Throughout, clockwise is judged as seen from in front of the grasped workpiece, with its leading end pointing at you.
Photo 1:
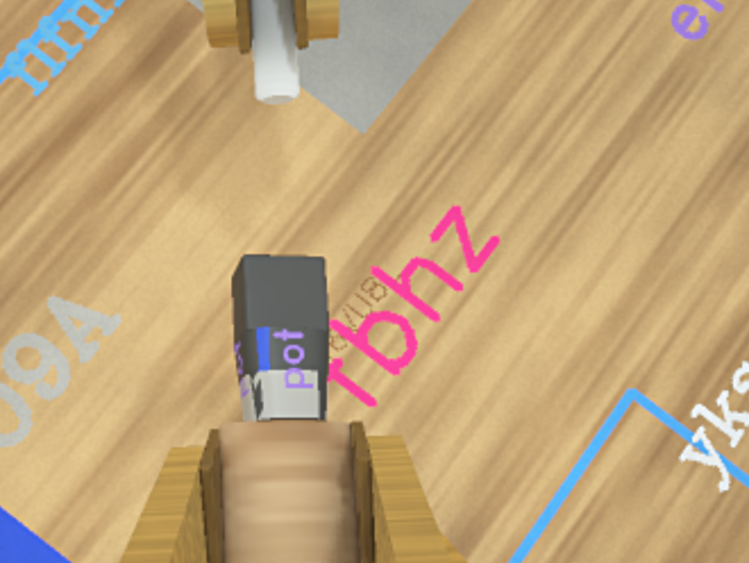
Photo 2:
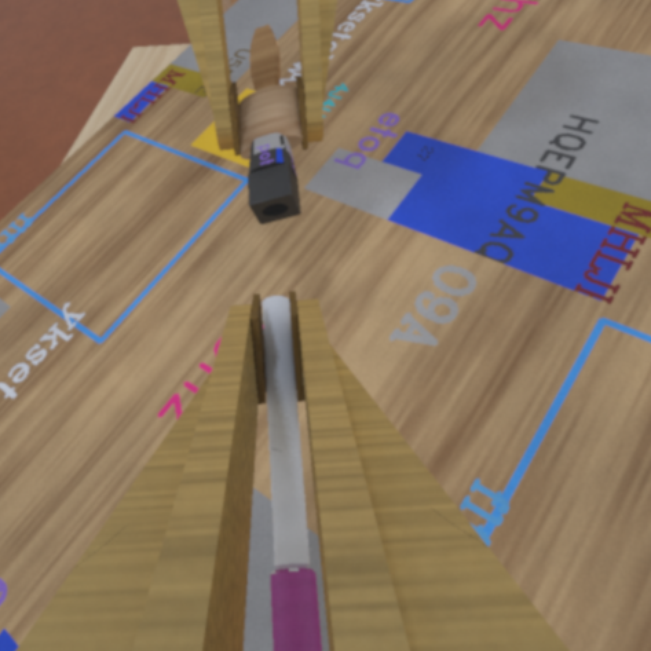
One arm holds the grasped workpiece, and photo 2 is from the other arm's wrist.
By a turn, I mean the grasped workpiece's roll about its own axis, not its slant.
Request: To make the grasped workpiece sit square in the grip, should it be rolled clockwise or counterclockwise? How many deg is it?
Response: Clockwise, 15°
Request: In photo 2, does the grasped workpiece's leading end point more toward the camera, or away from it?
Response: Toward
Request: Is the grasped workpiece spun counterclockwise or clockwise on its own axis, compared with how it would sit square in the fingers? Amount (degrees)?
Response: Counterclockwise, 15°
